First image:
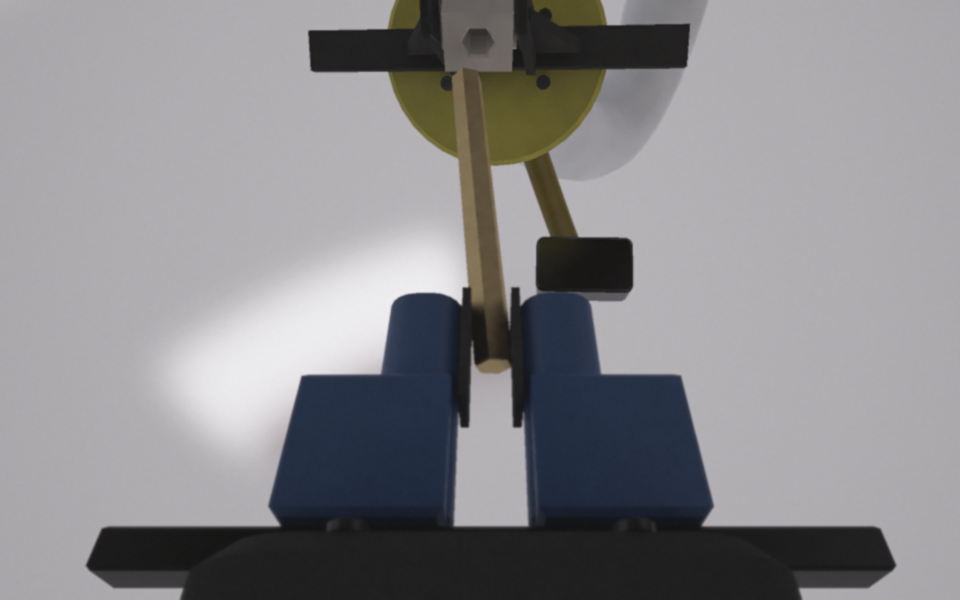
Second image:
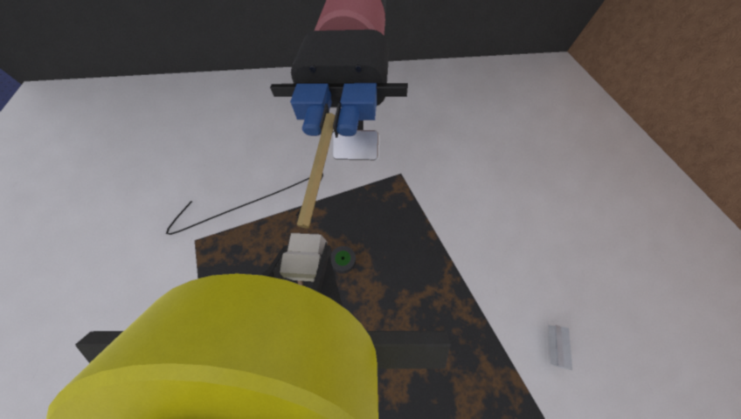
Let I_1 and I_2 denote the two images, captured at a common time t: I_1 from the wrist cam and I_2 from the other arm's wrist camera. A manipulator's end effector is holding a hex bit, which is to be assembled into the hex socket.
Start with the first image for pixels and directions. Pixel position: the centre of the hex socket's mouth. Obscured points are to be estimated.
(478, 43)
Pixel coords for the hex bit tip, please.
(466, 78)
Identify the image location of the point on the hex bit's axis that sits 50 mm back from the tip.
(481, 234)
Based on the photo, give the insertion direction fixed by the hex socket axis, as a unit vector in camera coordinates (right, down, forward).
[0.00, -0.82, 0.57]
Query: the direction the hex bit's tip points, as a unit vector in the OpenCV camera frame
[-0.08, -0.84, 0.53]
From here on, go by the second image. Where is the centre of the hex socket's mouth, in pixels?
(310, 237)
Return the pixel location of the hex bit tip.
(303, 226)
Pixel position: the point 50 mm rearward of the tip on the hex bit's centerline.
(321, 153)
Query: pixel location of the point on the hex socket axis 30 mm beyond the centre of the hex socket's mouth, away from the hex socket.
(317, 193)
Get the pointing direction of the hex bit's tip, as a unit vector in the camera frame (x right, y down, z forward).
[-0.15, 0.93, -0.34]
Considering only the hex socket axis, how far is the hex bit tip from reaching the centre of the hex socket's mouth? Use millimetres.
5 mm
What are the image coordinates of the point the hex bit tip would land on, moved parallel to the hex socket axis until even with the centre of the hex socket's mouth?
(301, 234)
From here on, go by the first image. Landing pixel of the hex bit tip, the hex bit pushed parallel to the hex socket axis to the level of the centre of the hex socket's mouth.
(466, 67)
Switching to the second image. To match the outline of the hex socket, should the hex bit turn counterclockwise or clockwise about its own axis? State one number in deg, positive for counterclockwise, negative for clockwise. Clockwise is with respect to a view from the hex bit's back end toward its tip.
+16
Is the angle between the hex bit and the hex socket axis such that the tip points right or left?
left
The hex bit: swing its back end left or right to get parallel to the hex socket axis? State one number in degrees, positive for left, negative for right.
+4
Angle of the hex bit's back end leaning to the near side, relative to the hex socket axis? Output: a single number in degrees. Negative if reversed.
+4
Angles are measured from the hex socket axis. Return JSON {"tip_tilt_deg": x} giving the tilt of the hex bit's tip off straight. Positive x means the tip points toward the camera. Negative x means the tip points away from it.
{"tip_tilt_deg": -4}
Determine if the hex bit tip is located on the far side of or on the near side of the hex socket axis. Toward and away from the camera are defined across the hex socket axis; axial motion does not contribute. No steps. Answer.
near side
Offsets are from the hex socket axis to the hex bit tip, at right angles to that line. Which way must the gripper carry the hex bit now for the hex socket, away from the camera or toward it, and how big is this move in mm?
Away from the camera, 5 mm.
